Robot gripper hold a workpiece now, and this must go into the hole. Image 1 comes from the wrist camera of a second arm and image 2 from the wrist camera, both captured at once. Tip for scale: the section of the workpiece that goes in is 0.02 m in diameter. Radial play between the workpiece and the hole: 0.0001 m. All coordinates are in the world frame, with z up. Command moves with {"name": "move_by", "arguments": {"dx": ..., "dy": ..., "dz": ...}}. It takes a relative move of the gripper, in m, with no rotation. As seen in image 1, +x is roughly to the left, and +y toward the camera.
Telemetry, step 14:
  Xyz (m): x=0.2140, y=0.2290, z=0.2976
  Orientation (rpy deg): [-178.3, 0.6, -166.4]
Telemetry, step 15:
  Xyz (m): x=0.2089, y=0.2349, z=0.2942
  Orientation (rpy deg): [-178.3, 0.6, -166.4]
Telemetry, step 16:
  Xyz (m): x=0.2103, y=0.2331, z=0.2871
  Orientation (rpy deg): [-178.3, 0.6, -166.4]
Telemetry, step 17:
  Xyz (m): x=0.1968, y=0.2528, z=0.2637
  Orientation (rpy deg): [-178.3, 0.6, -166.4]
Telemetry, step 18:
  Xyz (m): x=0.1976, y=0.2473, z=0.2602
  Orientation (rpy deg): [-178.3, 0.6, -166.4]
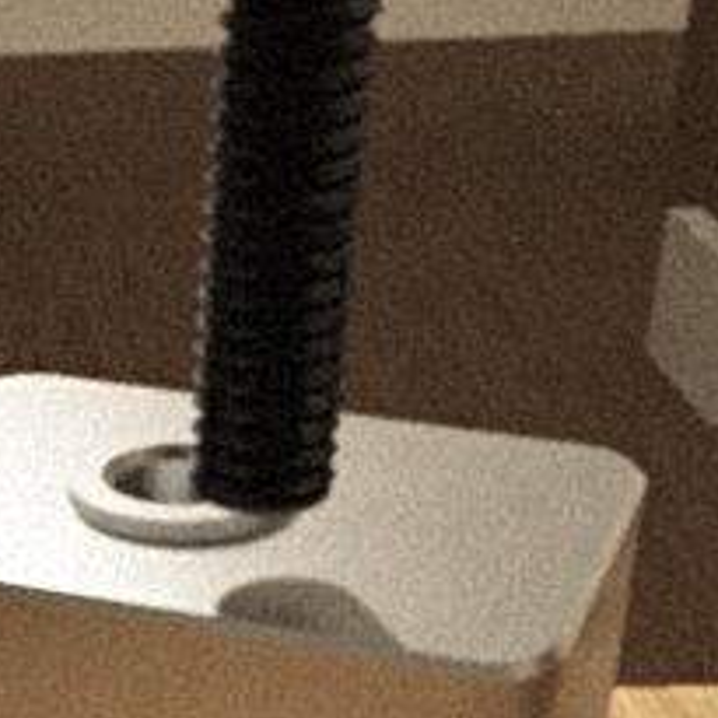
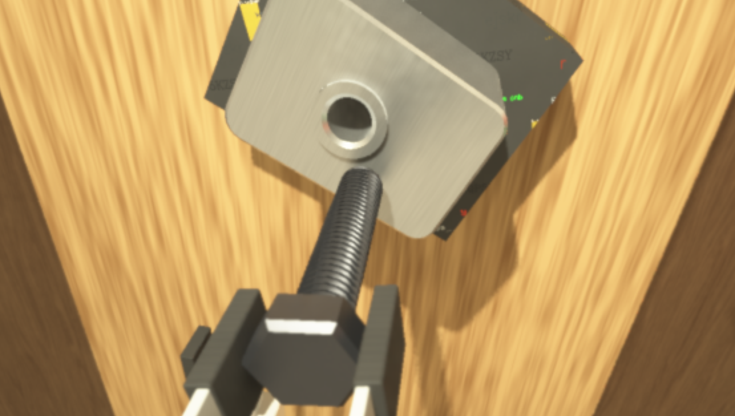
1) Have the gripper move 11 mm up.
{"name": "move_by", "arguments": {"dx": 0.0000, "dy": 0.0000, "dz": 0.0110}}

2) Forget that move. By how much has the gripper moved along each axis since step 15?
x=-0.0113, y=0.0124, z=-0.0340

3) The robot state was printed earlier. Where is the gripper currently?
x=0.1976, y=0.2473, z=0.2602
